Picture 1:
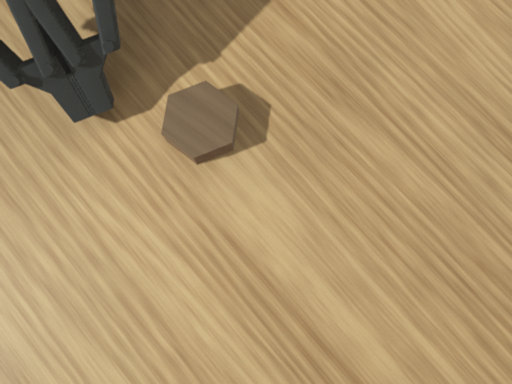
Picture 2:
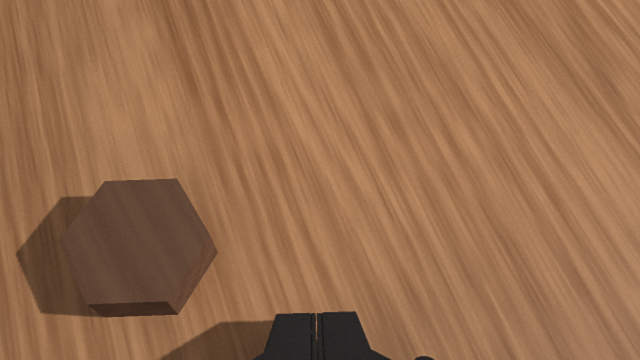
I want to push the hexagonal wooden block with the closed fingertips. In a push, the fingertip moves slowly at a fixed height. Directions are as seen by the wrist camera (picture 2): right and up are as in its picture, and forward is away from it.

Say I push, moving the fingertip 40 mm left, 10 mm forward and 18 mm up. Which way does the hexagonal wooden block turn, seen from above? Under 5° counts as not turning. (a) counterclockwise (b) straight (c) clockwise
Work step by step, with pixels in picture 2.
The push goes from [316, 339] to [166, 259].
In picture 2, it goes mostly left.
The center of mass is at [141, 247].
The push's line passes through the center of mass.
Pushing left, through the center of mass, slides it with almost no turn.
Answer: b

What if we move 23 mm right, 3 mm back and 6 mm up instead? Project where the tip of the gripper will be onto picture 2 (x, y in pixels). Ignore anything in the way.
[412, 317]

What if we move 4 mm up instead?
[316, 322]
